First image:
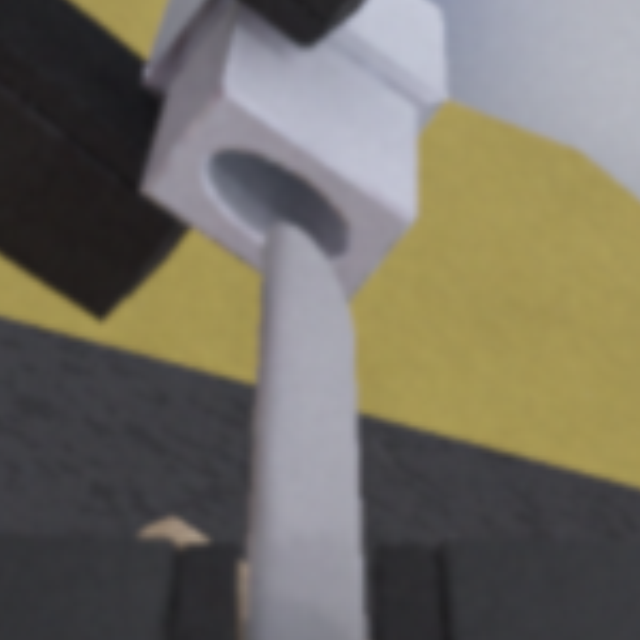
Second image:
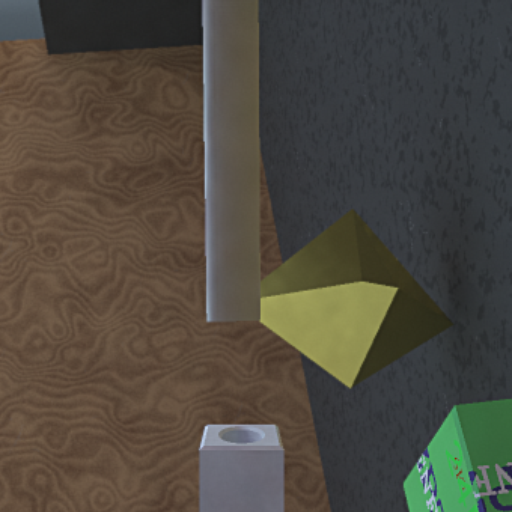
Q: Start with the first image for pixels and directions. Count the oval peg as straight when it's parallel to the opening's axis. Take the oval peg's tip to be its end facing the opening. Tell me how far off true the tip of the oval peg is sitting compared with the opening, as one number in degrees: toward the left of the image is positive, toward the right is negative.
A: 2°
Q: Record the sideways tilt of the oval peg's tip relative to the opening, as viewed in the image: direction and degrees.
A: Left, 2°
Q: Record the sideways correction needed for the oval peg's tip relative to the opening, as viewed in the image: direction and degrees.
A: Right, 2°
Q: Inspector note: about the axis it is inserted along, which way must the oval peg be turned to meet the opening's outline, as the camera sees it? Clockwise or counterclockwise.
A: counterclockwise
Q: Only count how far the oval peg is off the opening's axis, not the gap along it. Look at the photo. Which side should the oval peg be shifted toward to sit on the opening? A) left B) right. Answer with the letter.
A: A
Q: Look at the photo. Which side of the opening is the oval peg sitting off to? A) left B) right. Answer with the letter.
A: B
